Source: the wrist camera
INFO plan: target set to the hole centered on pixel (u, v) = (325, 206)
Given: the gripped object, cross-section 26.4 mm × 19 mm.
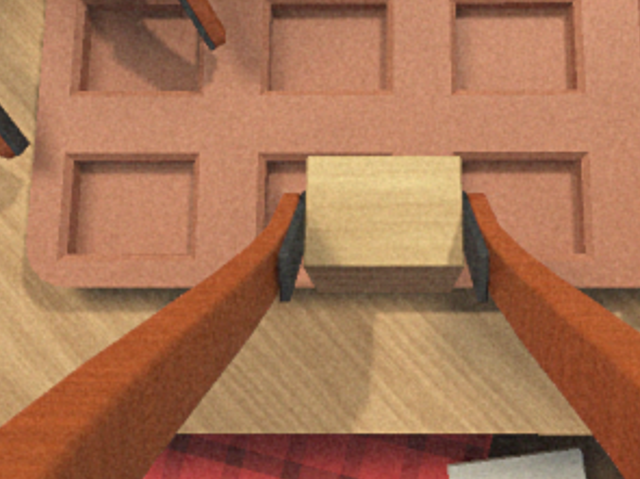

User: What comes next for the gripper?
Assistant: Swing the gripped object's rear end 12° down in the image, pivoting on its leading end. Move the gripped object 14.9 mm left and 9.6 mm up in the image. Then push it straight in.
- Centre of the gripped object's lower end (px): [383, 245]
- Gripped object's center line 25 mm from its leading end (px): [383, 215]
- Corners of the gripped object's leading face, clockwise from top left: [321, 200], [446, 200], [449, 292], [318, 292]
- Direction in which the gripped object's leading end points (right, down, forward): [0.00, 0.37, 0.93]
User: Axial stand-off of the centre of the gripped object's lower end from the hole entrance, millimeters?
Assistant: Unclear when looking along the axis: probably 25 to 44 mm. A look from the side would settle it.
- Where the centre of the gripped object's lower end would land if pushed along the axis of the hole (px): [385, 245]
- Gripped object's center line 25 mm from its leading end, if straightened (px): [382, 245]
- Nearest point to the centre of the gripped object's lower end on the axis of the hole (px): [312, 198]
